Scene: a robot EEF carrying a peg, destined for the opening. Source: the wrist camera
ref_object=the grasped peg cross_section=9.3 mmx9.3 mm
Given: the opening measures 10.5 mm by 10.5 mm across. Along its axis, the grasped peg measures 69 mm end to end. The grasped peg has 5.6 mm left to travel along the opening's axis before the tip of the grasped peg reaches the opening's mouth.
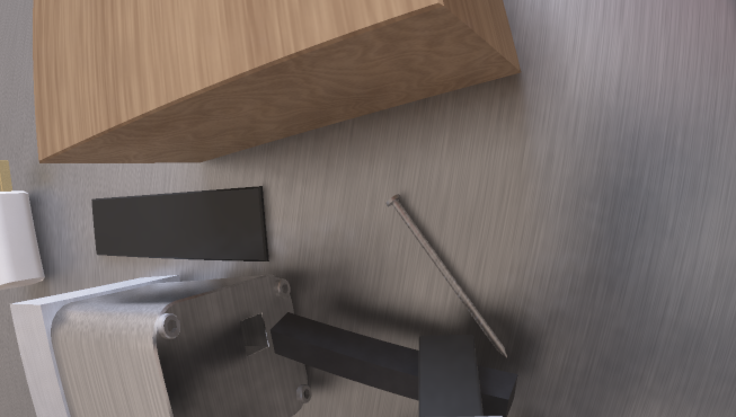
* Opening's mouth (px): [254, 334]
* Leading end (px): [281, 332]
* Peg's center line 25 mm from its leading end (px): [355, 357]
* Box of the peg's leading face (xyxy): [269, 311, 291, 353]
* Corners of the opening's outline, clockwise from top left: [240, 321], [262, 313], [268, 346], [247, 356]
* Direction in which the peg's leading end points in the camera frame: [-0.91, -0.13, 0.40]
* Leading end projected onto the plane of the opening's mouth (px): [266, 332]

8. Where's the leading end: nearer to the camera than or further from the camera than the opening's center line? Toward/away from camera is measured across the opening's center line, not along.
Further

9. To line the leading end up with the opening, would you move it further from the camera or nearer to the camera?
Nearer

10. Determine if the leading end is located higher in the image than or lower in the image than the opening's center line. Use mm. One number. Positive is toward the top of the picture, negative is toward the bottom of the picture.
0.5

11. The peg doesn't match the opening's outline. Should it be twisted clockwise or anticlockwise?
clockwise

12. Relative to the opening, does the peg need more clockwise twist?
Yes.

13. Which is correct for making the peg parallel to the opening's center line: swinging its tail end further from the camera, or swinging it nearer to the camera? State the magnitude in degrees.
Nearer, 5.4 degrees

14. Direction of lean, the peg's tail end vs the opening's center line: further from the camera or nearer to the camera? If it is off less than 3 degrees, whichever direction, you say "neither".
Further
